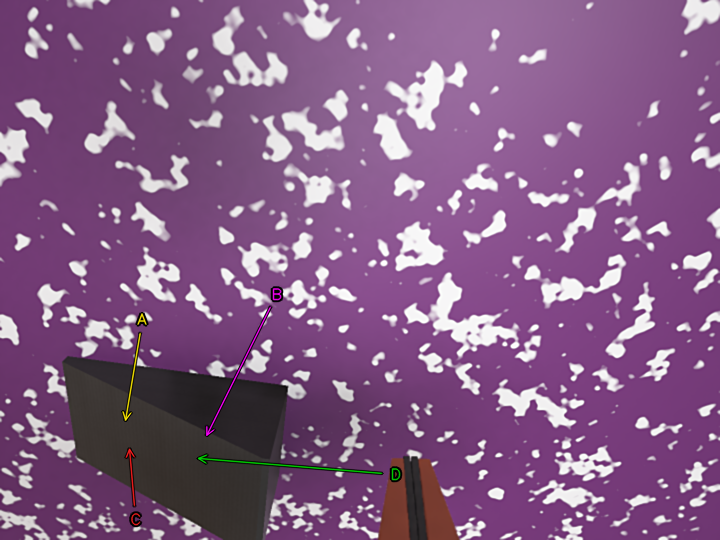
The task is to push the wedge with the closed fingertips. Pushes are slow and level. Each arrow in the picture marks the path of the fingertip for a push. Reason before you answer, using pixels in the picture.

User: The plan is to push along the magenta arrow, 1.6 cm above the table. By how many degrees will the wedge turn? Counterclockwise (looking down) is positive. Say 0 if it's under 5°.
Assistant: Center of mass: [198, 446]
Path: [270, 307] to [206, 435]
The line of the push goes through the center of mass.
That leaves almost no lever to turn it.
Answer: 0
